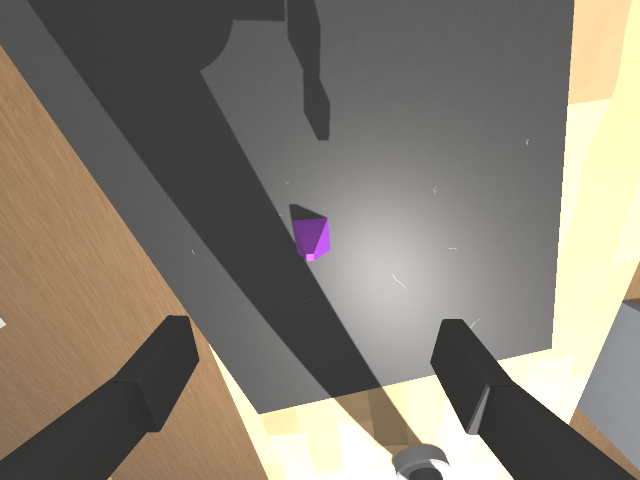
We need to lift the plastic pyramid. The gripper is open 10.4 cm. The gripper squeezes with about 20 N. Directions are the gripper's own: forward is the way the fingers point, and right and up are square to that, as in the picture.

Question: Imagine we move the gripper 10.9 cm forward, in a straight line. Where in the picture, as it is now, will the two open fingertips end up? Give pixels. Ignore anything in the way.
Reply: (257, 240) and (377, 242)

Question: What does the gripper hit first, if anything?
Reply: Nothing

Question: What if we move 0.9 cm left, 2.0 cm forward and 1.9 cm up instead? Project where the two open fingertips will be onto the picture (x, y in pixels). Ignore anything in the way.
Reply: (190, 275) and (406, 279)

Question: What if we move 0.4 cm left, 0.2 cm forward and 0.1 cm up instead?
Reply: (188, 333) and (424, 336)

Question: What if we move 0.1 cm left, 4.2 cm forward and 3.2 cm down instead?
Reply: (234, 326) and (393, 328)

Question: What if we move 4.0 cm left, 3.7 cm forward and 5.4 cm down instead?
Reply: (177, 356) and (333, 358)

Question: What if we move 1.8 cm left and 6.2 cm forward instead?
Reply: (213, 267) and (366, 269)

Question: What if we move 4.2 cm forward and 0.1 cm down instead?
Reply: (230, 285) and (402, 288)

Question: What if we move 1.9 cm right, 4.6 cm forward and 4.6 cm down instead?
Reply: (268, 338) and (418, 340)
